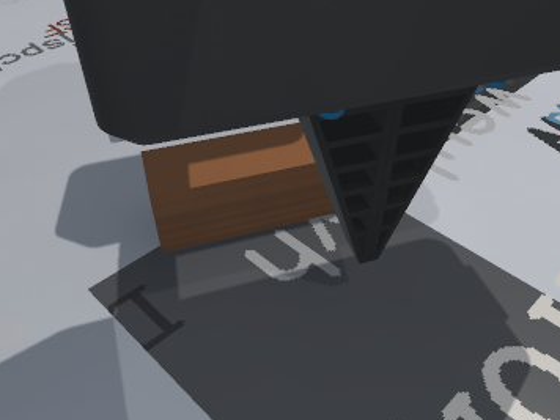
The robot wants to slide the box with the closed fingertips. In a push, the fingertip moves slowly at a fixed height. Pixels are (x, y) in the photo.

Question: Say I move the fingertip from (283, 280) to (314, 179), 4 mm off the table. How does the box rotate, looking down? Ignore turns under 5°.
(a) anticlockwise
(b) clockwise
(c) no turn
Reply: a

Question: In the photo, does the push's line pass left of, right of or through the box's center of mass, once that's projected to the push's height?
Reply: Right of it

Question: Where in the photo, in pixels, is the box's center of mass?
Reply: (245, 182)

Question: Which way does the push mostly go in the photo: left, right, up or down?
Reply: up
